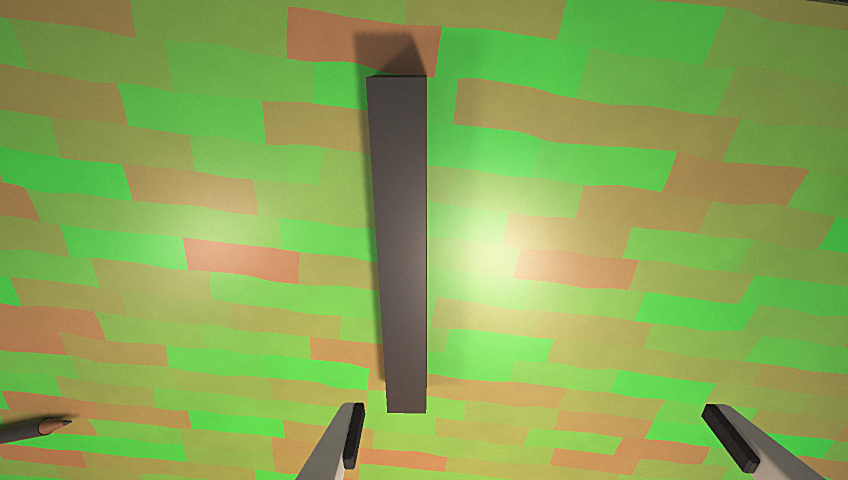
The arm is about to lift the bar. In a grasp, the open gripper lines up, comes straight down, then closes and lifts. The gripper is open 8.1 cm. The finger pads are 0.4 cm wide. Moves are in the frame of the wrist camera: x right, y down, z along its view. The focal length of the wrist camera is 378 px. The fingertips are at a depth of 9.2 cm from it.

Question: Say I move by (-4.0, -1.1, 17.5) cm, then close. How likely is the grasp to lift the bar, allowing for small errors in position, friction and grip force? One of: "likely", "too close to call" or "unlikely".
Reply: too close to call

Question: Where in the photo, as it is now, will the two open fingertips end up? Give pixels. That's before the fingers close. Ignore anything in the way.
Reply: (347, 282) and (462, 281)

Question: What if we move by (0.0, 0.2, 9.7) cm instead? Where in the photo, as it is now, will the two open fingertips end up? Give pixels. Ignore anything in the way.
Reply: (395, 326) and (558, 325)

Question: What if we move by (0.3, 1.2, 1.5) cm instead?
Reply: (382, 424) and (672, 426)
